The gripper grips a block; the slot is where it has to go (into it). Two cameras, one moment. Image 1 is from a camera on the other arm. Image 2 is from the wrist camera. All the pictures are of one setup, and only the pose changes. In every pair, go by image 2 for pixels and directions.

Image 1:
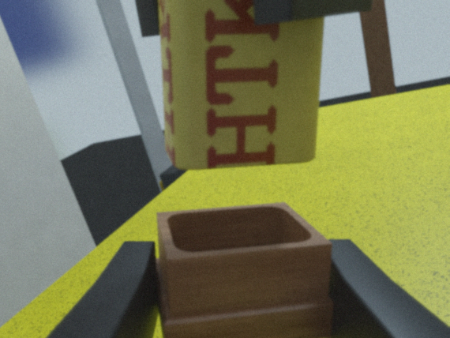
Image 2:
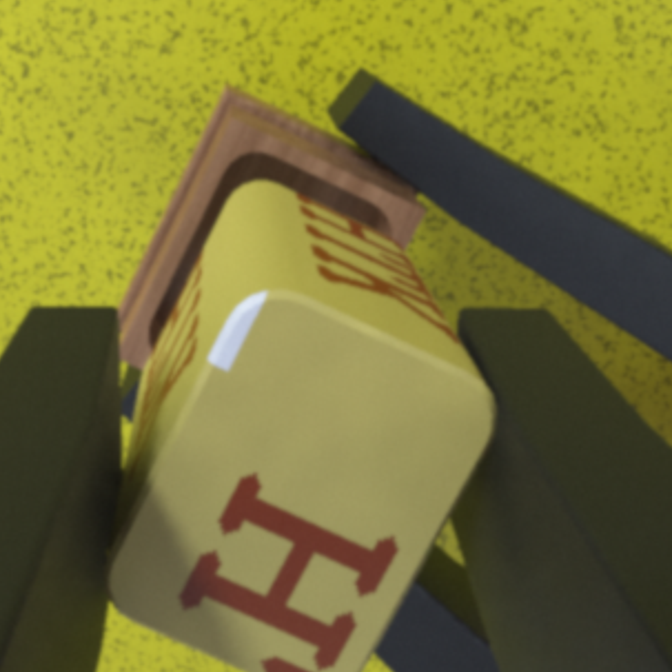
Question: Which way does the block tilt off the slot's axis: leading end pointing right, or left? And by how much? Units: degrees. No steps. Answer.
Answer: 0.1° right
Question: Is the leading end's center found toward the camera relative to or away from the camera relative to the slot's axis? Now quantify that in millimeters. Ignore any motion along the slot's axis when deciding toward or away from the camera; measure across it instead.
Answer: 0 mm
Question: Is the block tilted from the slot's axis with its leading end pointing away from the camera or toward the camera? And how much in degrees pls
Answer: 0.1° toward
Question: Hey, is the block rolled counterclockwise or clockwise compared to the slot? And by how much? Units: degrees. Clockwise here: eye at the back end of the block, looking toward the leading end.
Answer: 0.0°
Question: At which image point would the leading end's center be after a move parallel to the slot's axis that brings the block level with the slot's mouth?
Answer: [268, 284]
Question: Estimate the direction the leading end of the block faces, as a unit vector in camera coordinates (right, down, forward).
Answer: [0.02, -0.19, 0.98]

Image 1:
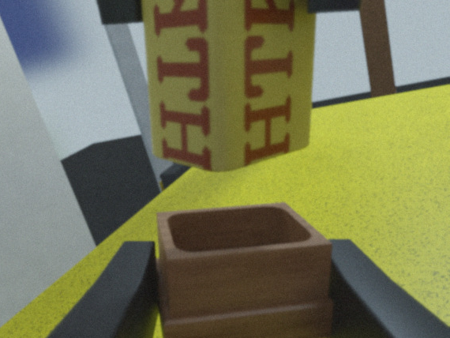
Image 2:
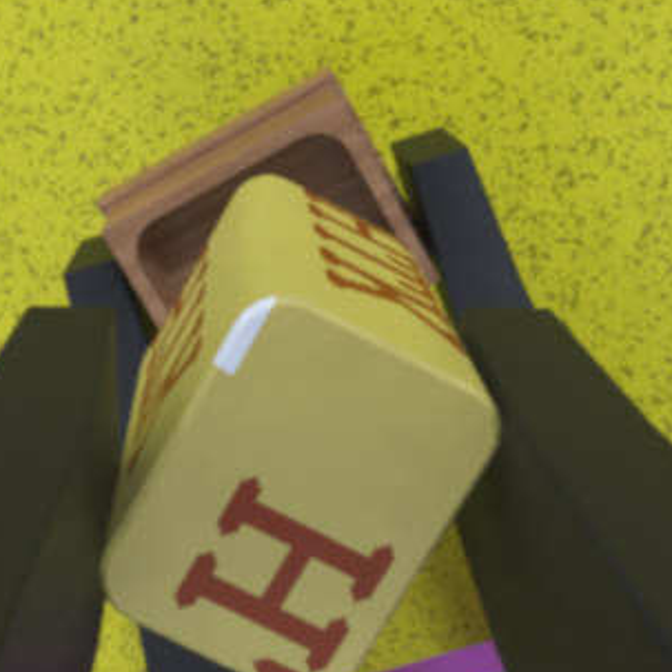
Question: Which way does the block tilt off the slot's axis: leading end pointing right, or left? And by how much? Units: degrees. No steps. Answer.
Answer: 0.5° right
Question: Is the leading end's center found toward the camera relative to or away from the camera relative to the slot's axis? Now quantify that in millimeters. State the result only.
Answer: 3 mm away
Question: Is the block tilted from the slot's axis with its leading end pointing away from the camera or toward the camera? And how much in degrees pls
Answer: 1.3° toward
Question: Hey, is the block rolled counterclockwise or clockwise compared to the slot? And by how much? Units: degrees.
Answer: 32.1° counterclockwise
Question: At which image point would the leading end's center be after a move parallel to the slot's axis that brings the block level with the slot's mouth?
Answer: [269, 276]
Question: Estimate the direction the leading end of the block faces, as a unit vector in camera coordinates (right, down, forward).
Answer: [0.03, -0.21, 0.98]

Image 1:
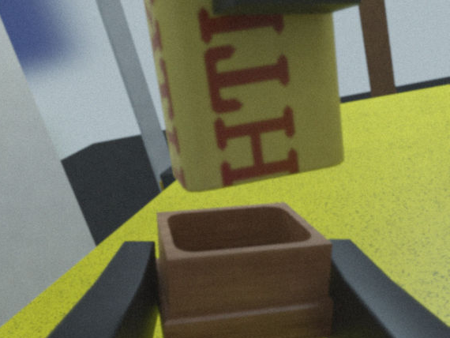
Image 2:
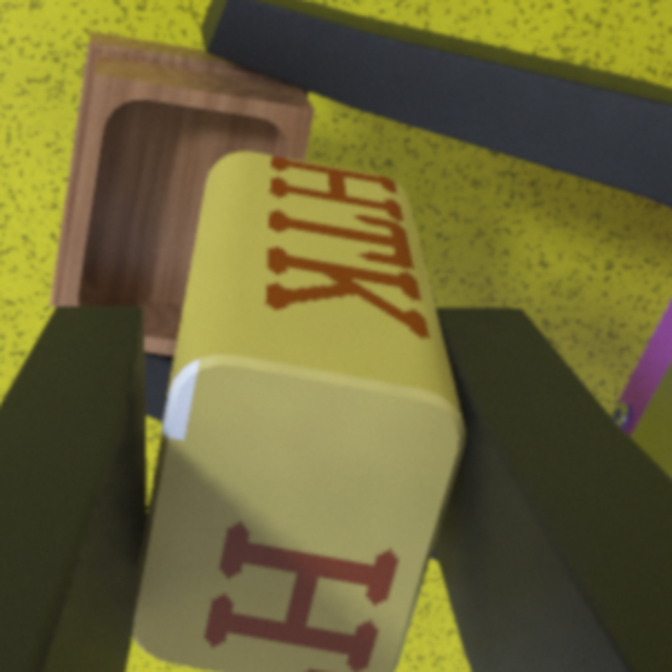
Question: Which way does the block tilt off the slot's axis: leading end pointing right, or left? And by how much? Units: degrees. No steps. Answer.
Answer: 8.2° right
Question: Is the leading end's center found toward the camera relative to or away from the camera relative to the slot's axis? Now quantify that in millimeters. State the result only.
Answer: 4 mm away
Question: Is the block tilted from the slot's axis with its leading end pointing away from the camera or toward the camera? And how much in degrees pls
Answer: 4.0° toward
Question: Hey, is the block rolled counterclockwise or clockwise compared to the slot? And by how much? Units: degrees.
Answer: 0.3° counterclockwise
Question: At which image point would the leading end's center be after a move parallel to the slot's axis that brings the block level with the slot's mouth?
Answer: [272, 236]
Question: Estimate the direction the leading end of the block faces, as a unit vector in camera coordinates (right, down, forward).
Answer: [0.07, -0.37, 0.93]
